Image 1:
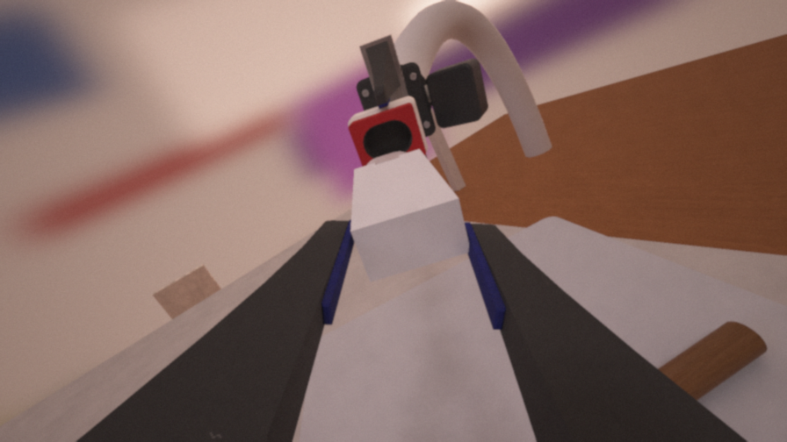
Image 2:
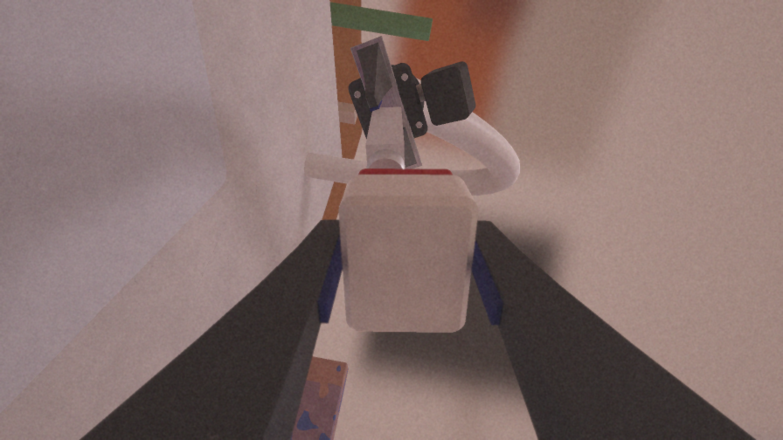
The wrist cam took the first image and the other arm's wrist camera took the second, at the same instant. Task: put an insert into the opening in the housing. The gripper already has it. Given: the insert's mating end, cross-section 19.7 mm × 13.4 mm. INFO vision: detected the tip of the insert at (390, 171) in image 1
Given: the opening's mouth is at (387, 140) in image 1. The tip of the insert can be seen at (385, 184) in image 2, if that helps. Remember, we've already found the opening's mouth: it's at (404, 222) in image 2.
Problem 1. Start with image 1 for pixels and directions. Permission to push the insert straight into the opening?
No. Swing the insert's back end 7° left, pivoting on its tip. Move the insert 2.2 mm left and 5.2 mm up in the image. Then guide it straight in.

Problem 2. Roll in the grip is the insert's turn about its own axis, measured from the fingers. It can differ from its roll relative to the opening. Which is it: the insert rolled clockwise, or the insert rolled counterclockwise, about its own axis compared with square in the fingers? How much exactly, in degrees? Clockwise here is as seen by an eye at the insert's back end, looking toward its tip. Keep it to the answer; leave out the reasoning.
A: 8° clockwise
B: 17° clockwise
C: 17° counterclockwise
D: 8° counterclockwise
C
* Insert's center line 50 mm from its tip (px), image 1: (407, 226)
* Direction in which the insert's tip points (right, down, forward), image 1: [-0.09, -0.39, 0.92]
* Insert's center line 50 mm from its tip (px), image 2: (387, 137)
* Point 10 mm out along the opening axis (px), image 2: (403, 208)
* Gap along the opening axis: 29.6 mm
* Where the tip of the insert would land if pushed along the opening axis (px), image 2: (382, 221)
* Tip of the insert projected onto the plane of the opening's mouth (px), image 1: (392, 152)
